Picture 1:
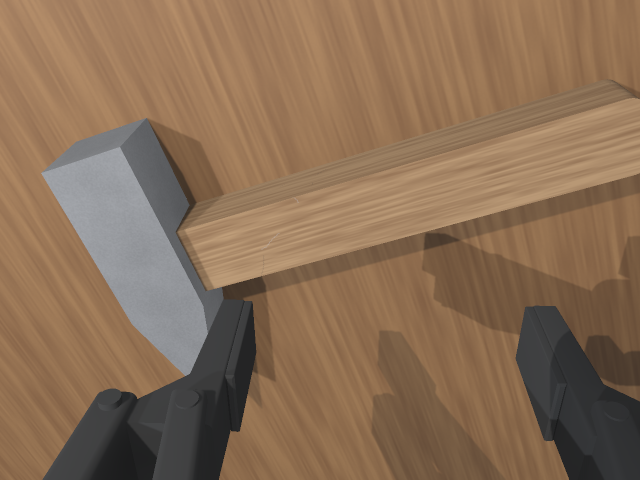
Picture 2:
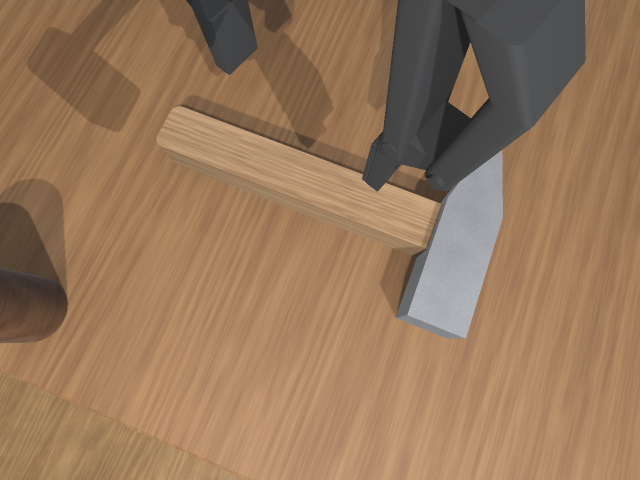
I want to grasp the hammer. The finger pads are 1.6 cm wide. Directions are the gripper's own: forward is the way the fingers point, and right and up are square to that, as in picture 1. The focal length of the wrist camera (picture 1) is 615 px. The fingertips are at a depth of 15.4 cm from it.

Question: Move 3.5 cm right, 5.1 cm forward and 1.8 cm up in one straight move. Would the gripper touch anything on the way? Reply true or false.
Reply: false

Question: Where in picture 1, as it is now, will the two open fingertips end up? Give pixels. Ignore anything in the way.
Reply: (388, 180) and (607, 183)

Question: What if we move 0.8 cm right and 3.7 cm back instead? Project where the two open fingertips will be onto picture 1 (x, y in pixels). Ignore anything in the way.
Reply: (267, 440) and (603, 450)

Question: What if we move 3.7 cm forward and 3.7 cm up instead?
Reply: (265, 135) and (508, 137)

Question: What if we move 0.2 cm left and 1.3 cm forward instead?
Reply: (254, 296) and (501, 301)

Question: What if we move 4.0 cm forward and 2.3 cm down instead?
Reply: (276, 309) and (479, 313)
